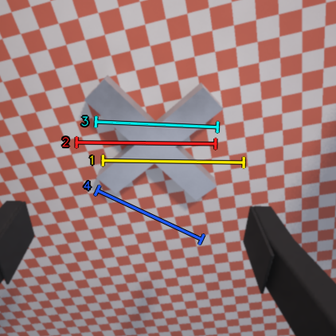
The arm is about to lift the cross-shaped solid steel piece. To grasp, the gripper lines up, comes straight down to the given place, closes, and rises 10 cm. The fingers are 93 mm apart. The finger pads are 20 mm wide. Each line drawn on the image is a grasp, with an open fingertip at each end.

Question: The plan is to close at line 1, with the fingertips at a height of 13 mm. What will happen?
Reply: The fingers miss it, and close on air.
